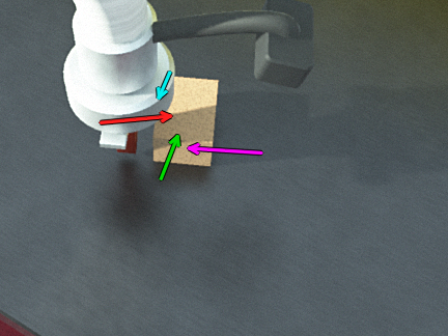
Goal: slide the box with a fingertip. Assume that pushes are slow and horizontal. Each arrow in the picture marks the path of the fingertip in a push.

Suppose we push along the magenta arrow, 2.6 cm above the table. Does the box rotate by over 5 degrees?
Yes.
